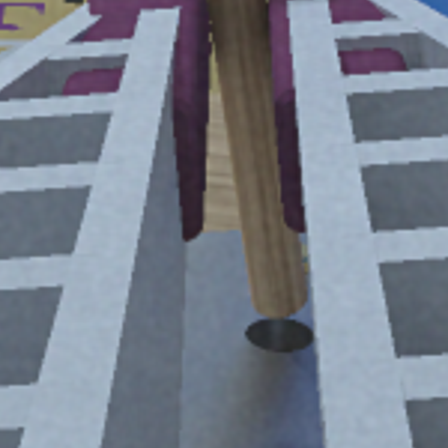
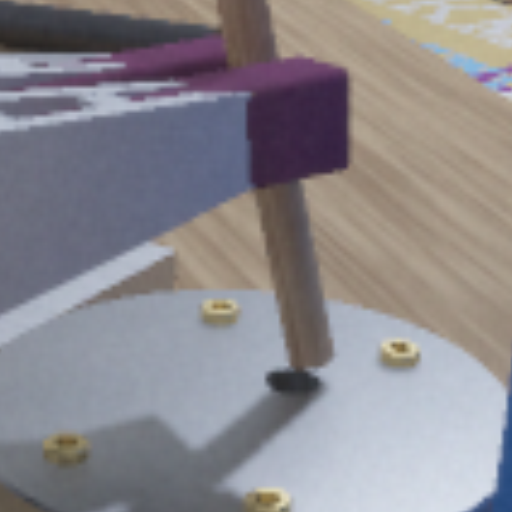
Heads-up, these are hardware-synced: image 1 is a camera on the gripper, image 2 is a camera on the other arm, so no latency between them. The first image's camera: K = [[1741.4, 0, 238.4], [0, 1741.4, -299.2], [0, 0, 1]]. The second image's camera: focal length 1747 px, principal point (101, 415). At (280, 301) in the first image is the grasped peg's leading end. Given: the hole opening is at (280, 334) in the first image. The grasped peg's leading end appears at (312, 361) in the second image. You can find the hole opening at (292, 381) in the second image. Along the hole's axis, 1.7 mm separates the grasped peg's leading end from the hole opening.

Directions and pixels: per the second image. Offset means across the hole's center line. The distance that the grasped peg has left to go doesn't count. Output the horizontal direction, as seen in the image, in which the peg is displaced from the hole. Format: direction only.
right

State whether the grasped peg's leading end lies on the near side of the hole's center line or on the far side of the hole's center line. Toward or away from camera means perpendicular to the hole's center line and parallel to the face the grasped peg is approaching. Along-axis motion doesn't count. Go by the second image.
Far side

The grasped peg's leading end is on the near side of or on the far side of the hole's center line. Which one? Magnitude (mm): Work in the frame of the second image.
1.4 mm to the far side

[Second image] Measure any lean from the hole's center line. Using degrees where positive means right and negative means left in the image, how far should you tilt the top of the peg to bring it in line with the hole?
14°

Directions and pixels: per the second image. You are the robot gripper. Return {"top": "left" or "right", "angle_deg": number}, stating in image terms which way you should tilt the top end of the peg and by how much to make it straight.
{"top": "right", "angle_deg": 14}

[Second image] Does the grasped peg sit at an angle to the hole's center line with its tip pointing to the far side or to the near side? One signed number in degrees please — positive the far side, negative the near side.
-1
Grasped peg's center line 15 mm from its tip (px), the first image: (258, 148)
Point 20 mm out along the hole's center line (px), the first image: (290, 104)
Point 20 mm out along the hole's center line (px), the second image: (305, 197)
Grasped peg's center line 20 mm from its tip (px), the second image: (276, 178)
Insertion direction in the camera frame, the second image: [-0.01, 0.88, 0.48]
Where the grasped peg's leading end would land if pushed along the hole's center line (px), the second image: (311, 376)
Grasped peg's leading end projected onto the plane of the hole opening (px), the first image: (279, 321)

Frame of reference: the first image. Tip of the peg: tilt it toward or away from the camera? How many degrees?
Toward, 11°
